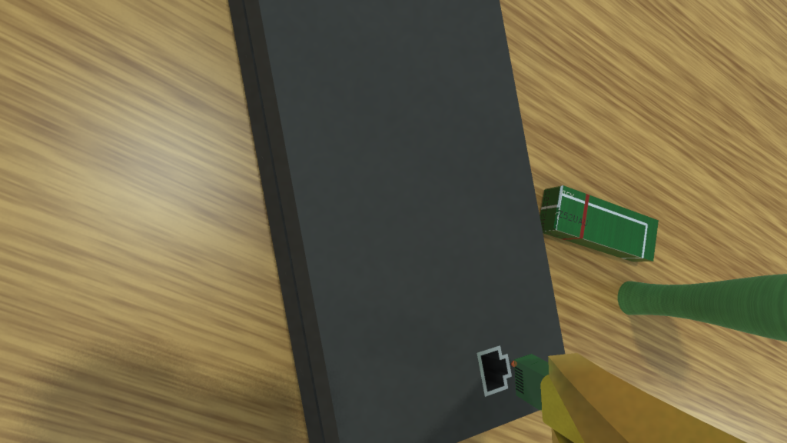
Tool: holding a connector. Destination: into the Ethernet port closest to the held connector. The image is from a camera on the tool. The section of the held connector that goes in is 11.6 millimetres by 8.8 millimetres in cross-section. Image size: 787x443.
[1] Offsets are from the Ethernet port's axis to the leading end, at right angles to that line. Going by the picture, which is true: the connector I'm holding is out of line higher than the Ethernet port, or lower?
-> higher

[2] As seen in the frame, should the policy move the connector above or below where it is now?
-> Below

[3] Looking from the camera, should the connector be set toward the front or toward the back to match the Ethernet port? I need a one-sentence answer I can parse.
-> It should be set toward the front.

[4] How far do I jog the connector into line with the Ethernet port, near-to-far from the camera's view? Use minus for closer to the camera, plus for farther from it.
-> -2.7 mm

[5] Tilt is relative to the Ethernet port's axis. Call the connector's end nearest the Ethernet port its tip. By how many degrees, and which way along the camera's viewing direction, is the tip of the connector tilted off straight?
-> 6° toward the camera

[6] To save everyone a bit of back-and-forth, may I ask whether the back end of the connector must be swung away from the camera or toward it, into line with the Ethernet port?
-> Toward

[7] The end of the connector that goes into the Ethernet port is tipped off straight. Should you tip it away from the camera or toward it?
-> away

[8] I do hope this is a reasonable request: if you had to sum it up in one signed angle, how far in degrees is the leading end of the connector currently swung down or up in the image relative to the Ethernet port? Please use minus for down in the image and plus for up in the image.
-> +10°

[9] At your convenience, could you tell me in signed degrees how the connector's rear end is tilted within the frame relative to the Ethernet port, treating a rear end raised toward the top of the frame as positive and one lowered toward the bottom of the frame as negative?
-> -10°

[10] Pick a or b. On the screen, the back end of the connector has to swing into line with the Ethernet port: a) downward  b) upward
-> b
